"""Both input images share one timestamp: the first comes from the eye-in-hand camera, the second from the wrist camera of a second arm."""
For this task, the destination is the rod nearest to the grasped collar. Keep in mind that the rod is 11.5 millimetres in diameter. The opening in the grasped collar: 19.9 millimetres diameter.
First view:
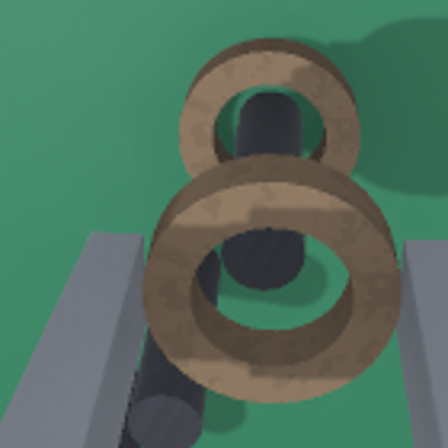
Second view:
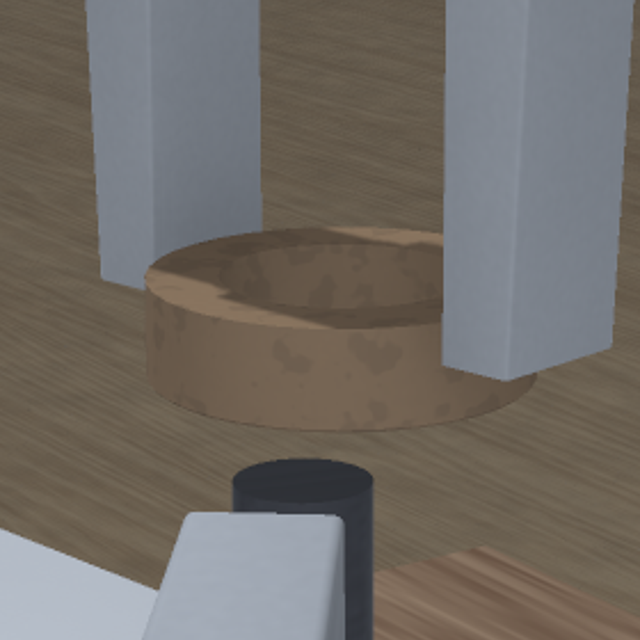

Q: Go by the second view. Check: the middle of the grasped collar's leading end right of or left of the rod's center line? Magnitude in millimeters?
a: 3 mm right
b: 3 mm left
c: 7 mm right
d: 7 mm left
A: a
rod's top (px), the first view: (263, 254)
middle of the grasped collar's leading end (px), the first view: (272, 265)
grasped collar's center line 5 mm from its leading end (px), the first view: (272, 286)
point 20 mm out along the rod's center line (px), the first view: (259, 336)
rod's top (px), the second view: (302, 480)
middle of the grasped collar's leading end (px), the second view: (342, 373)
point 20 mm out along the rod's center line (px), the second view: (302, 241)
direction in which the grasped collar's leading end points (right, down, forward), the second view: [-0.01, 0.96, 0.26]
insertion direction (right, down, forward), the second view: [-0.01, 0.97, 0.26]
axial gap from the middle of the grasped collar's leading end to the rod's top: 9 mm
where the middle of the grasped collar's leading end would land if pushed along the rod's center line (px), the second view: (342, 474)
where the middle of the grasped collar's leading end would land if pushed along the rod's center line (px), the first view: (273, 234)
